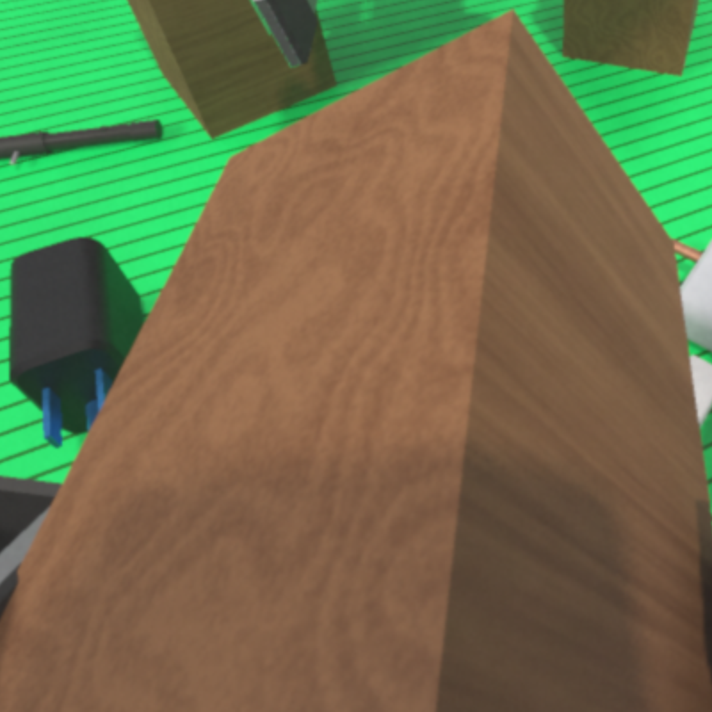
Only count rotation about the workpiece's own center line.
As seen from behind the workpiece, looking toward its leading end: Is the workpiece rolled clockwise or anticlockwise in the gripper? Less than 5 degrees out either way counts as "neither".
anticlockwise

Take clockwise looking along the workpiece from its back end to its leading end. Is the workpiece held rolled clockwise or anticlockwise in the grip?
anticlockwise

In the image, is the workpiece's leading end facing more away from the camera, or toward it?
away
